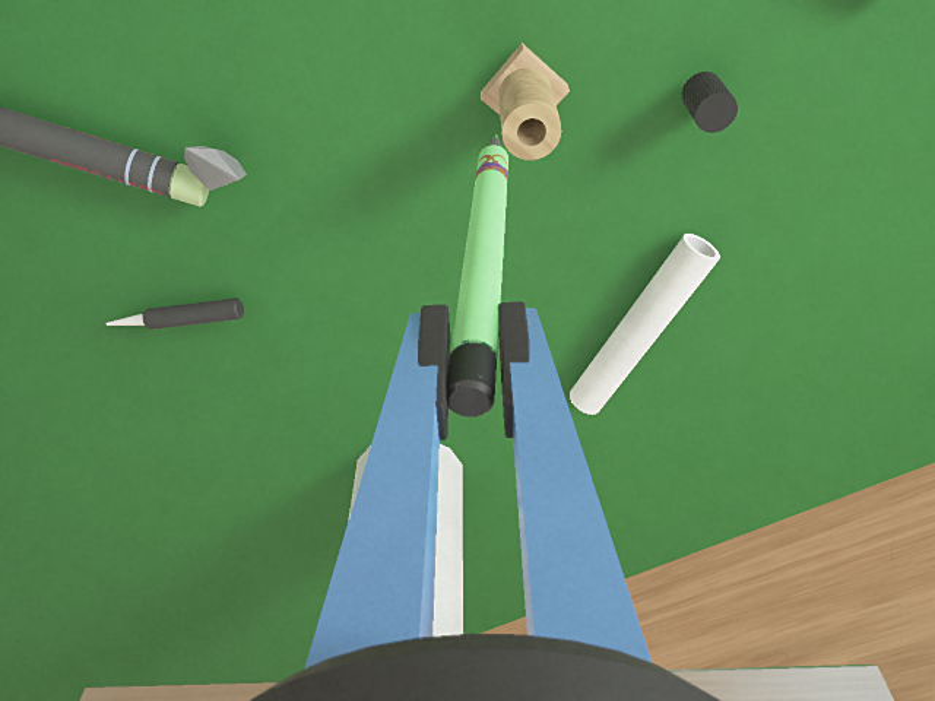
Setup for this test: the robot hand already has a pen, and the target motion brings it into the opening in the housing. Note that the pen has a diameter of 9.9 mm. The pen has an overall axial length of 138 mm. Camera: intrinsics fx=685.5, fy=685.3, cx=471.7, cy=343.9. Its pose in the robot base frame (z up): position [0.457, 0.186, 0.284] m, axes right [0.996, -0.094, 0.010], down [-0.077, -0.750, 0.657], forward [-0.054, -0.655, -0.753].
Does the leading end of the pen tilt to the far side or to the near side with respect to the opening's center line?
far side
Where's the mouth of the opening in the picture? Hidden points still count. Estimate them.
(531, 132)
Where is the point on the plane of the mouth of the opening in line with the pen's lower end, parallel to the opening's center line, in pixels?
(495, 125)
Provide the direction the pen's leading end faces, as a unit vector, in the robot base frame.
[0.07, -0.06, -1.00]
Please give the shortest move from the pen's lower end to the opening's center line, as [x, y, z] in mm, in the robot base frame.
[13.2, -4.1, 0.0]
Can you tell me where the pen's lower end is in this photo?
(495, 135)
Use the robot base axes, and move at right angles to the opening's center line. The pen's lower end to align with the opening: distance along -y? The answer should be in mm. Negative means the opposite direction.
+4
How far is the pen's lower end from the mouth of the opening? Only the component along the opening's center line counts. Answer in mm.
9 mm
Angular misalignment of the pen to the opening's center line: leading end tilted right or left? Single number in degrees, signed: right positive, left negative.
+4
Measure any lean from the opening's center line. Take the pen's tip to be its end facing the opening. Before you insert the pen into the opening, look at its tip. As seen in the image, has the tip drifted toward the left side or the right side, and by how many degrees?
The right side, 4 degrees
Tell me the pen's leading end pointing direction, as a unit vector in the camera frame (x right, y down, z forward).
[0.07, -0.62, 0.78]
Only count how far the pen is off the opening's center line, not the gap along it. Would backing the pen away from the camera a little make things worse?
No
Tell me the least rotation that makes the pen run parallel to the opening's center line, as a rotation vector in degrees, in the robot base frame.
[3, 4, 0]
